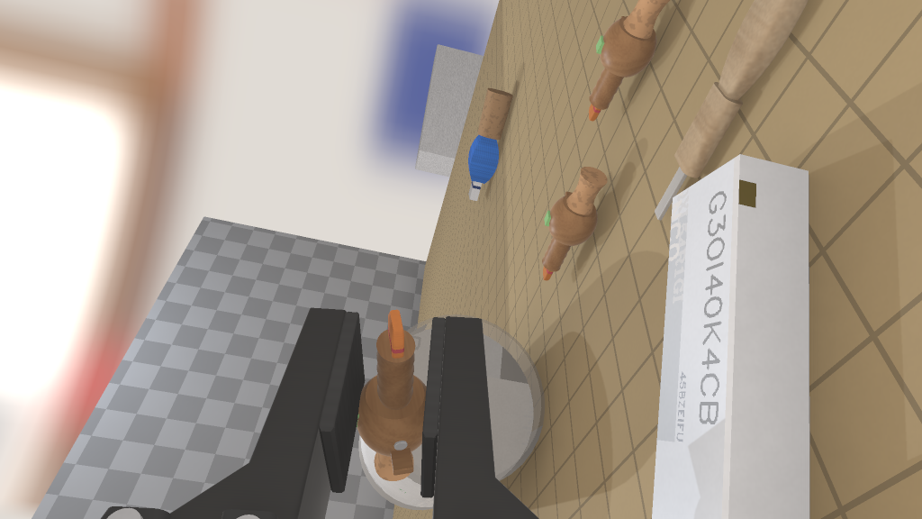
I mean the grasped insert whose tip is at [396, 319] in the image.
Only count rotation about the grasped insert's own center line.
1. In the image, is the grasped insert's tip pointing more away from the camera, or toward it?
toward
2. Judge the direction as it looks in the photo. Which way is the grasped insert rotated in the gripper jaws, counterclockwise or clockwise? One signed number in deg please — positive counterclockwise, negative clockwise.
+14
